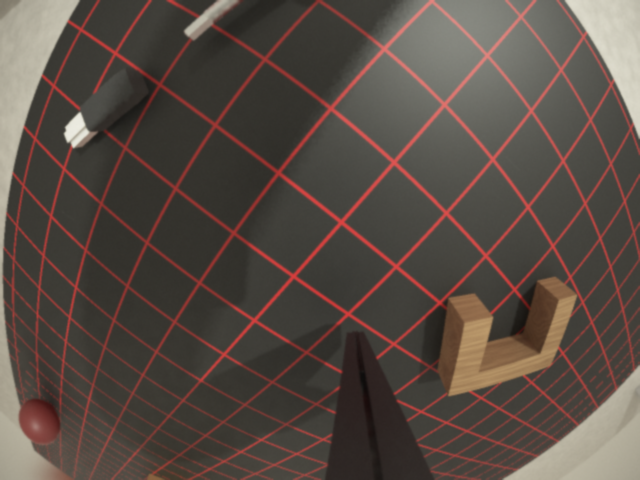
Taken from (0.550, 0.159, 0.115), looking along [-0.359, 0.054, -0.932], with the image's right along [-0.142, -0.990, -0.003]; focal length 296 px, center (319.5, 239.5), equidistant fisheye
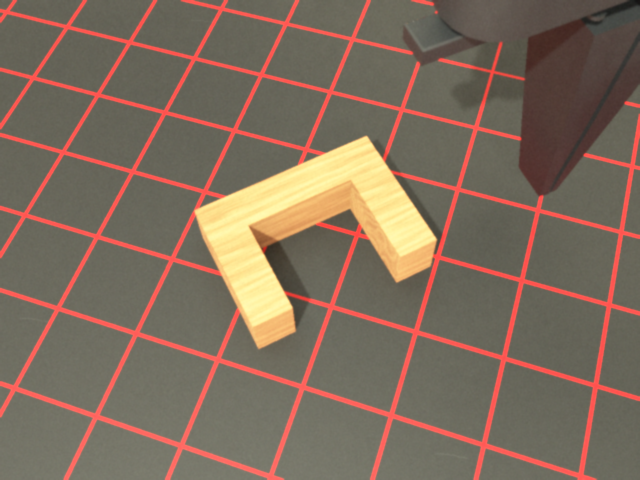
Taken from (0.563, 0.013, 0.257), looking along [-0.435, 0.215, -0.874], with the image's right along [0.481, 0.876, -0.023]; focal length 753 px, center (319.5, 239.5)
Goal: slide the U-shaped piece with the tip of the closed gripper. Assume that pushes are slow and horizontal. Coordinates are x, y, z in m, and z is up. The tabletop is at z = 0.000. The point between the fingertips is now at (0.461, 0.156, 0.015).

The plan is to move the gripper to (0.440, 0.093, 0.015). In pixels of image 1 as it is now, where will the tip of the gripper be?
(478, 350)

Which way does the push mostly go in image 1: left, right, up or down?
right

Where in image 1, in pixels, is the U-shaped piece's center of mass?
(505, 344)

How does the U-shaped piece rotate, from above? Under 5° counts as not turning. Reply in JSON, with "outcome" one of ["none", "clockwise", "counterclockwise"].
{"outcome": "none"}
